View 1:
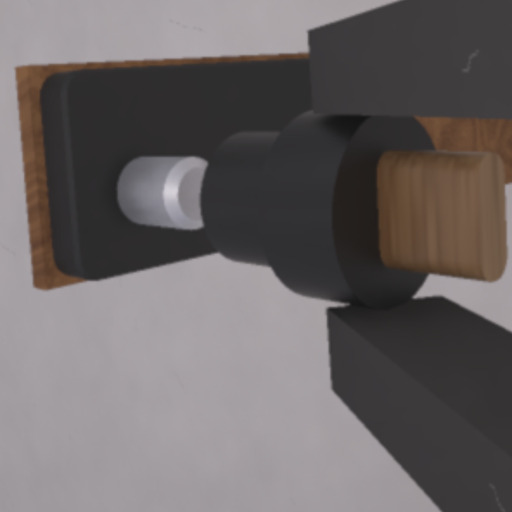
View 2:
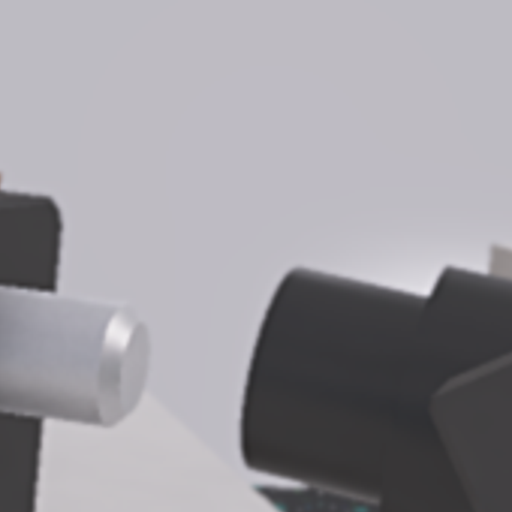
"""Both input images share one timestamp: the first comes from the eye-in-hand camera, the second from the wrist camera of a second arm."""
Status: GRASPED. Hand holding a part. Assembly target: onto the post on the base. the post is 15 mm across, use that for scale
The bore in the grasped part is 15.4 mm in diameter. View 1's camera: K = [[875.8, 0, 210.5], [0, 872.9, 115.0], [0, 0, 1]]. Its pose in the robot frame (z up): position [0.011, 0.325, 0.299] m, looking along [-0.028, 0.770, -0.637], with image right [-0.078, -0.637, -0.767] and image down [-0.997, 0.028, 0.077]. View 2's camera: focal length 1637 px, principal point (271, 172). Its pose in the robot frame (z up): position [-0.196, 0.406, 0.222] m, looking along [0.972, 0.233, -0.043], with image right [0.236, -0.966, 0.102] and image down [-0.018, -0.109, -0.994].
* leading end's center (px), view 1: (245, 196)
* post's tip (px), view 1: (198, 193)
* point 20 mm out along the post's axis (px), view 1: (266, 198)
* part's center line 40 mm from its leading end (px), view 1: (434, 212)
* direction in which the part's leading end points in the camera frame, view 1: [-0.71, 0.00, 0.71]
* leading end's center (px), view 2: (274, 367)
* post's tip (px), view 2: (135, 367)
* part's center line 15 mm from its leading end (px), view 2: (397, 397)
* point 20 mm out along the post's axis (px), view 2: (297, 391)
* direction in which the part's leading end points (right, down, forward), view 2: [-0.94, -0.20, 0.26]
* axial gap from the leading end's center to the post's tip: 16.8 mm
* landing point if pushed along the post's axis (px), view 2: (138, 348)
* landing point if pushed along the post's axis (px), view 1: (189, 193)

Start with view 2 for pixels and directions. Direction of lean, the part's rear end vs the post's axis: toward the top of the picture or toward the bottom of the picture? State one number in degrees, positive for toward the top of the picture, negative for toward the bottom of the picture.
-6

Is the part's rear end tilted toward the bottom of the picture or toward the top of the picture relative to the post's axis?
down

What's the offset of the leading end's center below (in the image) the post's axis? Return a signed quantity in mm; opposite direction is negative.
-2.4

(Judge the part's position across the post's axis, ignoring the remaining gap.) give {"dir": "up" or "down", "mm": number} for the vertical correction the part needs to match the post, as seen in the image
{"dir": "down", "mm": 2.4}

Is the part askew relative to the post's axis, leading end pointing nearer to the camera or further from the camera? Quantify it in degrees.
further, 1°

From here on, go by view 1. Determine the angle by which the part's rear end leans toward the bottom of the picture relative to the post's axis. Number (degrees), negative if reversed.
1
